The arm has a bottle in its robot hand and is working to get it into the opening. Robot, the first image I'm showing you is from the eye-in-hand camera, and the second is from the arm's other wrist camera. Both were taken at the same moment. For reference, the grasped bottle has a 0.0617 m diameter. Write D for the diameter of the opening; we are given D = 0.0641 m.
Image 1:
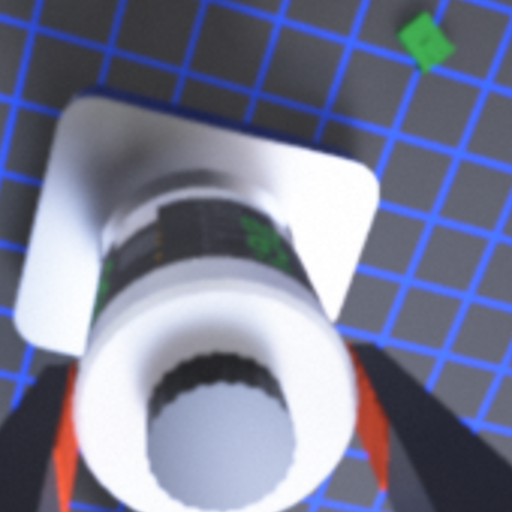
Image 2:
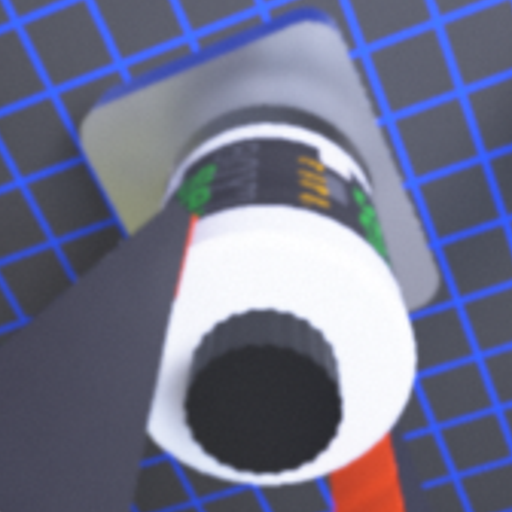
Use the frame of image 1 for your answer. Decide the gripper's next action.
It's lined up and straight, so push it straight in.
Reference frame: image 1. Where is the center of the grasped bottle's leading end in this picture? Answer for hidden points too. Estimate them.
(201, 283)
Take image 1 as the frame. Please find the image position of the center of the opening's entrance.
(198, 266)
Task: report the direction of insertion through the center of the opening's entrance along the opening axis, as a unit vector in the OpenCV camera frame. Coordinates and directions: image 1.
[-0.07, -0.29, 0.95]
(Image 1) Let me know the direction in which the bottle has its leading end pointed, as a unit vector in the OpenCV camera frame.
[-0.07, -0.29, 0.95]
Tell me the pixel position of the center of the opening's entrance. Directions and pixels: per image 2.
(269, 203)
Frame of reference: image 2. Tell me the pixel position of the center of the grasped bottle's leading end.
(268, 223)
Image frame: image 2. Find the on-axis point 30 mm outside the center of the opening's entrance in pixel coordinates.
(267, 252)
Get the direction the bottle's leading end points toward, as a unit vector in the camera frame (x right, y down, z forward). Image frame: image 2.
[0.02, -0.31, 0.95]
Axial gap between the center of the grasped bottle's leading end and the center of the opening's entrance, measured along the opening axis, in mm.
13.2 mm
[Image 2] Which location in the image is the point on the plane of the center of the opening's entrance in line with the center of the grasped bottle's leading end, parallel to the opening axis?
(269, 203)
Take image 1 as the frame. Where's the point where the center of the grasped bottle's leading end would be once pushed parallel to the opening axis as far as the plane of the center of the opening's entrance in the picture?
(198, 266)
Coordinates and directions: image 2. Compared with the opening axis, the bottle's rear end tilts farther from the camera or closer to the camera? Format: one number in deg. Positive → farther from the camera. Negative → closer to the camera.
0
